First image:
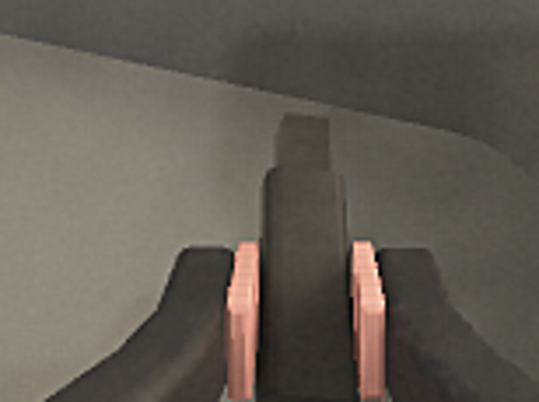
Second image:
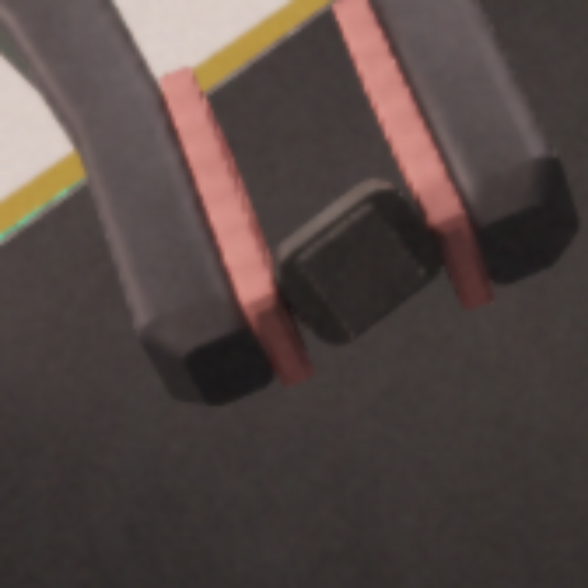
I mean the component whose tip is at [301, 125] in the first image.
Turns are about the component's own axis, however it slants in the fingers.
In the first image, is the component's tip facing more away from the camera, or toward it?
Away
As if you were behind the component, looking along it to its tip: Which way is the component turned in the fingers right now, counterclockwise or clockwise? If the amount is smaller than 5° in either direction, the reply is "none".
Clockwise
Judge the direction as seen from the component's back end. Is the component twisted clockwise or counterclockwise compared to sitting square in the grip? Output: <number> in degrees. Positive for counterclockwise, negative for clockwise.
-14
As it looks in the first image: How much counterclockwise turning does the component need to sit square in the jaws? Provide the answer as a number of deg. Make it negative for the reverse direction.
14
